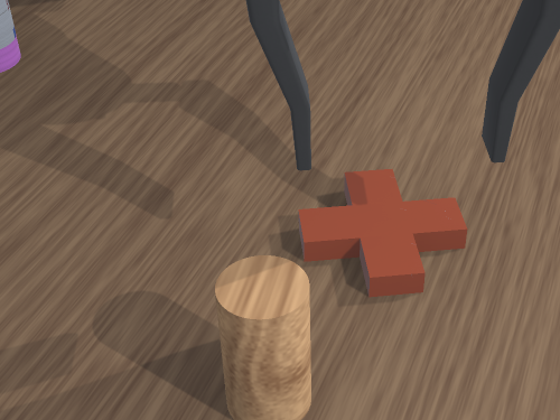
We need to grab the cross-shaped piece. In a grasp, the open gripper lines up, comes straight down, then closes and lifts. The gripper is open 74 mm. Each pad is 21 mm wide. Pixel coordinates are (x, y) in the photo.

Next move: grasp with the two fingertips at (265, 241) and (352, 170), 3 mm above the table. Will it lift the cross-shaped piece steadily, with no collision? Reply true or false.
false
